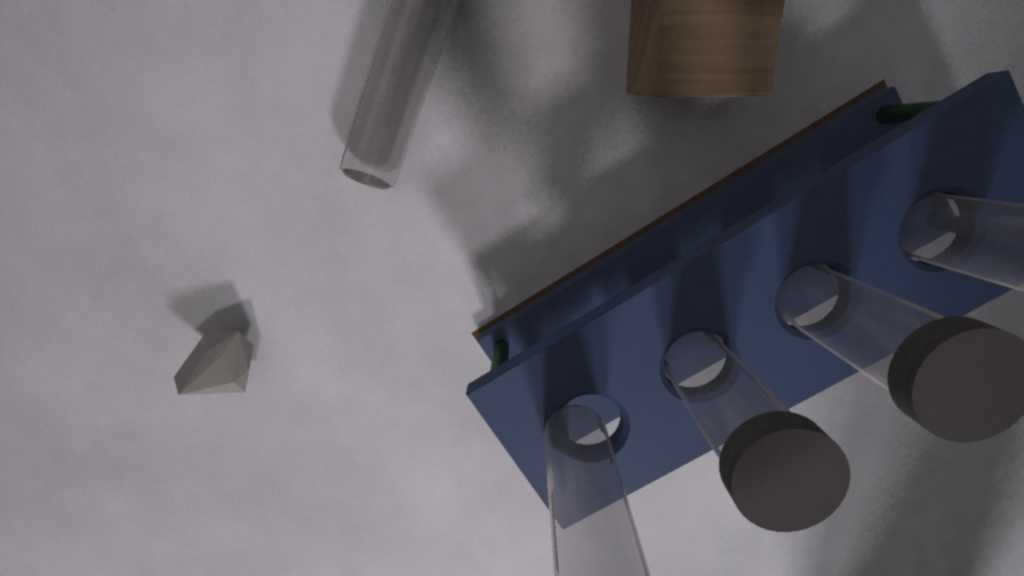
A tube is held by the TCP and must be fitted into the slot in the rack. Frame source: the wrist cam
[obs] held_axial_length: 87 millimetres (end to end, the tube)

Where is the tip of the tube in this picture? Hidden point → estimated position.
(575, 432)
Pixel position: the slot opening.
(590, 427)
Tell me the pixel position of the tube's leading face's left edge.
(547, 437)
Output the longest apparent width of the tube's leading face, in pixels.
56 px
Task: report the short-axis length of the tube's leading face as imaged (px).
51 px
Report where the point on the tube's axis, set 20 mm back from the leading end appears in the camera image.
(583, 475)
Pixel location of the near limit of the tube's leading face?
(569, 406)
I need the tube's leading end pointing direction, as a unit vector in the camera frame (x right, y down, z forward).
[0.03, -0.22, 0.97]
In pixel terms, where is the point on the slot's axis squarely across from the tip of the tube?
(591, 428)
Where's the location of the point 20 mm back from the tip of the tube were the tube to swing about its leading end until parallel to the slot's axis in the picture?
(583, 477)
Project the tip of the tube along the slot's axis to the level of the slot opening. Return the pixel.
(575, 431)
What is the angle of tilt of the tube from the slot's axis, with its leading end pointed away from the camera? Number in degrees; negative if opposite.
1
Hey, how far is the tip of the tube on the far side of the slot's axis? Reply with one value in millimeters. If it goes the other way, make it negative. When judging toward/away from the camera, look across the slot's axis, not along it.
0.3
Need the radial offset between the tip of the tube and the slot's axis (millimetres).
4.1 mm
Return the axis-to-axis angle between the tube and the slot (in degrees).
1 degree
